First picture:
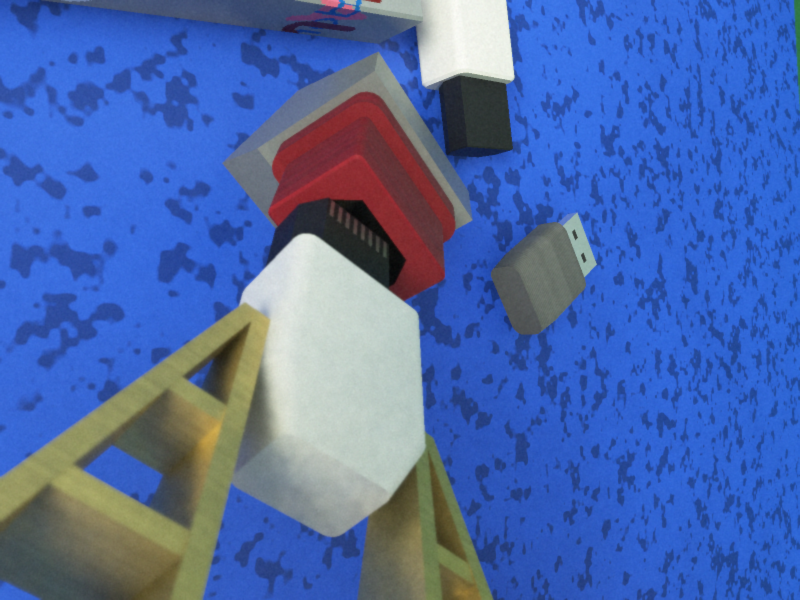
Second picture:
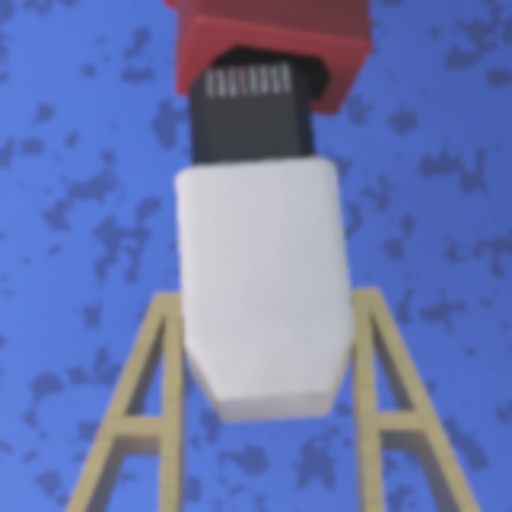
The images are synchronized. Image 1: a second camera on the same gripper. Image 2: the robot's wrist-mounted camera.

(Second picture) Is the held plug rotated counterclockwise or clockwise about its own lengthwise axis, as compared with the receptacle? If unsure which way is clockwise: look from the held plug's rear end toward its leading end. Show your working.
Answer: Across its leading end, its midline runs from [187, 89] to [307, 81]
Matched to the receptacle, that would run from [187, 80] to [305, 90]
So it's rolled about 14° counterclockwise
Answer: counterclockwise

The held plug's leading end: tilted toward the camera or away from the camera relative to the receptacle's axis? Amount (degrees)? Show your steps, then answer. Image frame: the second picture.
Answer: If it were straight, the held plug would be seen about 53° from end-on
It's seen about 54° from end-on
Its rear end leans 54 - 53 = 1° away from the camera, so its leading end points toward the camera
Answer: 1° toward

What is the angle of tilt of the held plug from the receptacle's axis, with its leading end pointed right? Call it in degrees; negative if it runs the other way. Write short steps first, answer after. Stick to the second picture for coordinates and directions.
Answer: Leading end at [247, 85]
30 mm back along its center line: [267, 320]
If it were straight, that would be at [249, 318]
The difference has a component of 17.7 px right
At about 9.49 px/mm, that's 17.7 / 9.49 = 1.9 mm
Its rear end leans asin(1.9 / 30) = 4° that way, so its leading end points left
Answer: -4

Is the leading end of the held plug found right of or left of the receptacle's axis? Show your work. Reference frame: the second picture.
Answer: Leading end at [247, 85], receptacle at [271, 72]
Gap along the axis ≈ 1.6 mm
Pushed straight in, it lands at [247, 74]
Its miss has a component of 23.6 px left
Scale that way ≈ 8.52 px/mm
Offset = 23.6 / 8.52 = 2.8 mm
Answer: left

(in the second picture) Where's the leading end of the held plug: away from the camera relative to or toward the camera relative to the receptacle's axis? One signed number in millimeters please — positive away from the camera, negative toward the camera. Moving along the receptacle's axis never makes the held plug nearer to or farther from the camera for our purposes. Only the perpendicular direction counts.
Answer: 0.4
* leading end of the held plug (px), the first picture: [339, 240]
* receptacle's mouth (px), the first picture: [358, 246]
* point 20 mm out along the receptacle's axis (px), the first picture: [345, 334]
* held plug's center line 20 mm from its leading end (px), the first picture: [328, 338]
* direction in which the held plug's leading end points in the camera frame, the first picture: [-0.01, -0.58, 0.81]
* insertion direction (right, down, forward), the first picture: [0.02, -0.53, 0.85]
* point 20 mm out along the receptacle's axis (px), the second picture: [274, 220]
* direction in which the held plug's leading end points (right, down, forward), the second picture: [-0.08, -0.91, 0.40]
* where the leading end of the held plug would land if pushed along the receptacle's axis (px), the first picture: [340, 235]
